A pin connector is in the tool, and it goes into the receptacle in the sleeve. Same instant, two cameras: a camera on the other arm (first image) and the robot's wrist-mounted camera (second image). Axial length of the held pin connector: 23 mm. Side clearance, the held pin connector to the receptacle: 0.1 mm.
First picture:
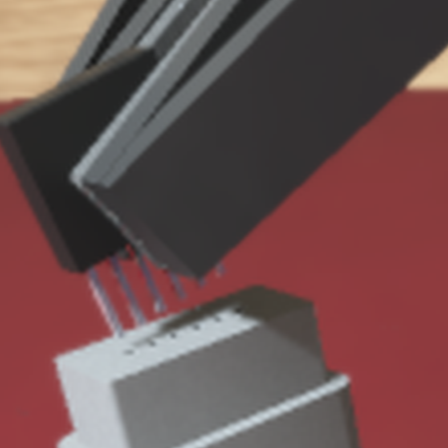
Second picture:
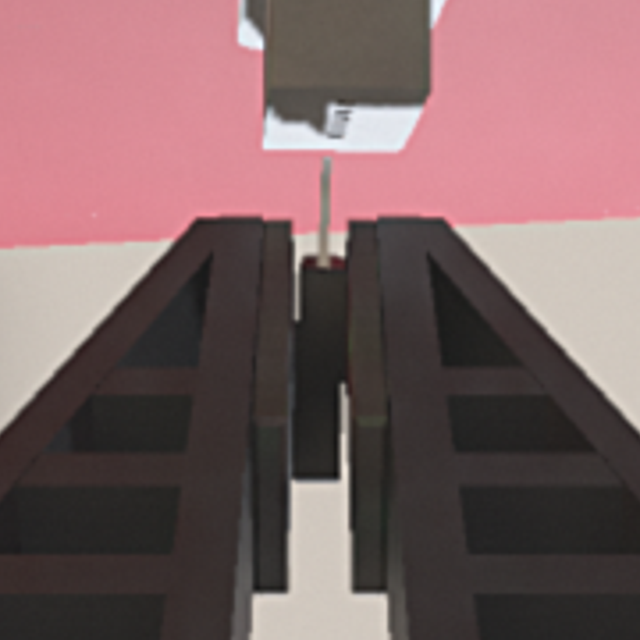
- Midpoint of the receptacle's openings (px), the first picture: (186,330)
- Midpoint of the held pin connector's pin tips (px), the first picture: (171,304)
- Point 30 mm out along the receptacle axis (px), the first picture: (112,18)
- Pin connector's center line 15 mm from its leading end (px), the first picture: (108,164)
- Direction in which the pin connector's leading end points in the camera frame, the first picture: [0.28, 0.80, 0.54]
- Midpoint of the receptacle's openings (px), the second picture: (340,121)
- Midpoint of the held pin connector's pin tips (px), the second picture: (326,157)
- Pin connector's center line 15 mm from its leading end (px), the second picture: (319,357)
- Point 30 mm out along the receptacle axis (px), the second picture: (341,528)
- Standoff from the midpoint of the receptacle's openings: 3 mm
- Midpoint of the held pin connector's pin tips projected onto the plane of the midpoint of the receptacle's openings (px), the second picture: (326,122)
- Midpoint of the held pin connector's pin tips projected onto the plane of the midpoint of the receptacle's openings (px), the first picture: (177,329)
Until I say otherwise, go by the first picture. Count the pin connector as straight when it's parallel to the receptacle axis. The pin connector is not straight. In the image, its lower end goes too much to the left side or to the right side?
right
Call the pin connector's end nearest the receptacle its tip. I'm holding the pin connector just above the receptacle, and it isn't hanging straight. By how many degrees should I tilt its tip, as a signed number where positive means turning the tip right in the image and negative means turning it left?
-10°
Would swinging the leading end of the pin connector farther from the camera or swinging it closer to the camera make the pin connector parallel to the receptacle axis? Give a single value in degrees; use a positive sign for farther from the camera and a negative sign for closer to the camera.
-3
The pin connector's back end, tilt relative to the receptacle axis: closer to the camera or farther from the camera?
Closer
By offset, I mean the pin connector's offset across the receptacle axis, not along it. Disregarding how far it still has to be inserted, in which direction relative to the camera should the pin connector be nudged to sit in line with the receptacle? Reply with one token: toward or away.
toward
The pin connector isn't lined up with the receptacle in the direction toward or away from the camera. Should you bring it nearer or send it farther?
Nearer
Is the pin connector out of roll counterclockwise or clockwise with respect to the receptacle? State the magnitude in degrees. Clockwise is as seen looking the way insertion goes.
3° counterclockwise
